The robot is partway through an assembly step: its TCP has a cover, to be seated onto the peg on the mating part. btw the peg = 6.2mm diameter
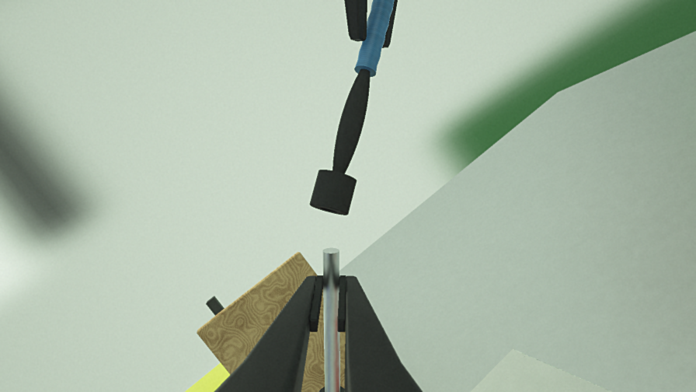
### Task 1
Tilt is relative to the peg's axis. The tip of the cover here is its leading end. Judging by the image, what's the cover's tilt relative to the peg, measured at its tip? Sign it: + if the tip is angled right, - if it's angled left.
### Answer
-15.3°
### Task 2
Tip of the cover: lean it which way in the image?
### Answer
Right
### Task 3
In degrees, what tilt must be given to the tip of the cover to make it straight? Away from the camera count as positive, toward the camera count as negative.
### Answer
+20.2°
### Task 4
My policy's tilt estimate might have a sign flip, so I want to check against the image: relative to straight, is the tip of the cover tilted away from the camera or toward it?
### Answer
The tip is tilted toward the camera.
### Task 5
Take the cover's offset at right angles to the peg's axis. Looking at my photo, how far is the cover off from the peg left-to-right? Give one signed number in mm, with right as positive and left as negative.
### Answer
-0.7 mm
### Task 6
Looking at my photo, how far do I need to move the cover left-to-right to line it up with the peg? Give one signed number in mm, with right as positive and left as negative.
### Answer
+0.7 mm
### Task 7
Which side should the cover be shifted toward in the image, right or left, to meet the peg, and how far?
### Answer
Right, 0.7 mm
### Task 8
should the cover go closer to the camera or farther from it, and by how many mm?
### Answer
closer to the camera, 2.4 mm
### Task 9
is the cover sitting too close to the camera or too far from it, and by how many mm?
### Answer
too far from the camera, 2.4 mm
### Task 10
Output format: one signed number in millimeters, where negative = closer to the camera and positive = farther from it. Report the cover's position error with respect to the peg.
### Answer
2.4
